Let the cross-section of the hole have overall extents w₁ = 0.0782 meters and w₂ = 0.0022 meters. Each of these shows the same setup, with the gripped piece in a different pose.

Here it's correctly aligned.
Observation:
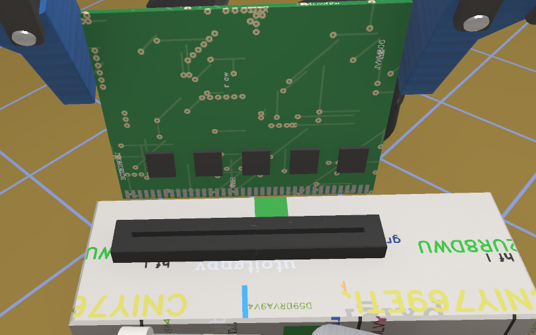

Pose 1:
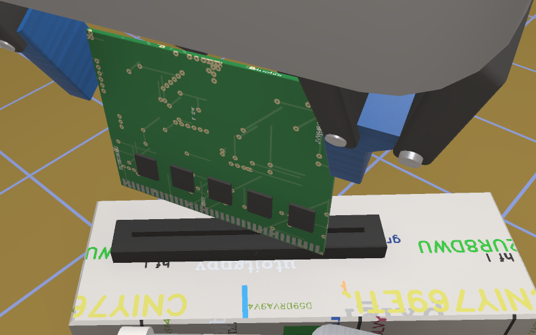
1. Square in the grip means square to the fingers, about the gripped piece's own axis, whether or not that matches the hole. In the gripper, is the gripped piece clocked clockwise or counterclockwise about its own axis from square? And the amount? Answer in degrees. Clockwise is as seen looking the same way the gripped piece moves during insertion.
0°

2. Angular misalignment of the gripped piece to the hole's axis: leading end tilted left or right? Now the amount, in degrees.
0°

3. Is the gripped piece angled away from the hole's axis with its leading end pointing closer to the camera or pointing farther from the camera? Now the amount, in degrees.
0°

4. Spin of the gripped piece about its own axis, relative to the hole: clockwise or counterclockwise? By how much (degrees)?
Clockwise, 27°

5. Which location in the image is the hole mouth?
[247, 232]

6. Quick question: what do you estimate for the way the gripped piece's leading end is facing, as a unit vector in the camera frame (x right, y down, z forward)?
[0.04, 0.70, 0.71]

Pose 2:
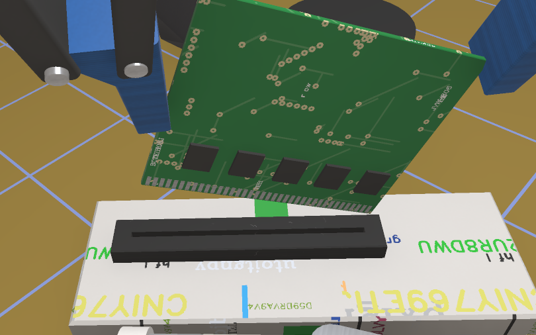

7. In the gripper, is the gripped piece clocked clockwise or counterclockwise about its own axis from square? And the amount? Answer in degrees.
Clockwise, 1°

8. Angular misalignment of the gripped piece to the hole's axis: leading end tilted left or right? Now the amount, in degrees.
Left, 20°

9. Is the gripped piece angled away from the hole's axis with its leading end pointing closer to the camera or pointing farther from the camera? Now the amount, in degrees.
Farther, 1°

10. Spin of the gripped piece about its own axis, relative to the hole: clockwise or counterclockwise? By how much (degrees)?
Counterclockwise, 8°

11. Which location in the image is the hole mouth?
[247, 232]

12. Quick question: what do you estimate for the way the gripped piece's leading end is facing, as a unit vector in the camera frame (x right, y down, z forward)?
[-0.31, 0.65, 0.69]

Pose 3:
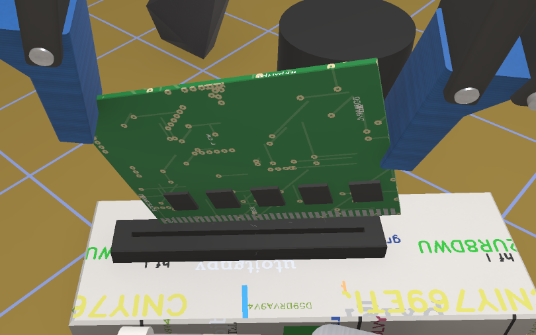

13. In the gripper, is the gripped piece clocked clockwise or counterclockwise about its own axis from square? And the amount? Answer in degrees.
Clockwise, 7°

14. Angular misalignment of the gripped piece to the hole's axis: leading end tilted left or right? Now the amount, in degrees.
Right, 16°

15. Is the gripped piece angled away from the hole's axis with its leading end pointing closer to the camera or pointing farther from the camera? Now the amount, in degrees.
Farther, 12°

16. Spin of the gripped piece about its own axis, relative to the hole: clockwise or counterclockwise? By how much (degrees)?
Clockwise, 11°

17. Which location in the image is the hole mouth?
[247, 232]

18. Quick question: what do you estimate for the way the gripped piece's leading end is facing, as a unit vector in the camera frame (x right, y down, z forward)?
[0.33, 0.52, 0.79]

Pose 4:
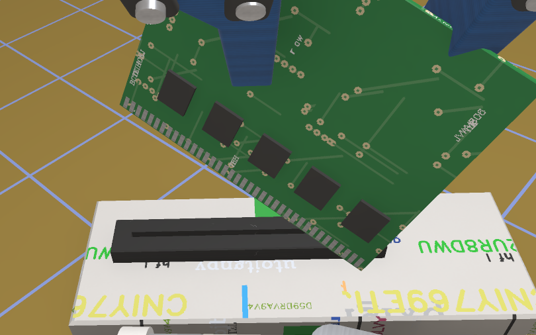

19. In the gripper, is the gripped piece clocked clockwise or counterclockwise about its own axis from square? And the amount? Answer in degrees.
Clockwise, 28°

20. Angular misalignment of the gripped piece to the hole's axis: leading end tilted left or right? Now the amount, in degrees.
Left, 24°

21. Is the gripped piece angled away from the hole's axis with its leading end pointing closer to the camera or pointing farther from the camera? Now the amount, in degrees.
Farther, 2°

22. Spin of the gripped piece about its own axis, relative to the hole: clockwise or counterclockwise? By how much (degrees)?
Clockwise, 27°

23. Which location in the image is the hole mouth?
[247, 232]

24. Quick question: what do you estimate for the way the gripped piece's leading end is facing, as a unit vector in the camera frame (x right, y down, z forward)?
[-0.36, 0.62, 0.69]
